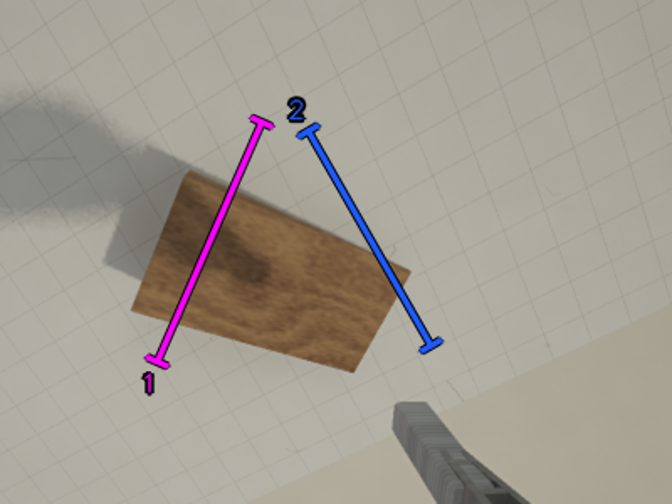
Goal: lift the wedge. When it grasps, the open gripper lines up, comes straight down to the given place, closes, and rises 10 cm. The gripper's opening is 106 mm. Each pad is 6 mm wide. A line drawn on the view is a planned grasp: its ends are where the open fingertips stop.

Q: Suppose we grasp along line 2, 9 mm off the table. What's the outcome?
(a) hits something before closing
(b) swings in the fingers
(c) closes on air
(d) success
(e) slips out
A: e
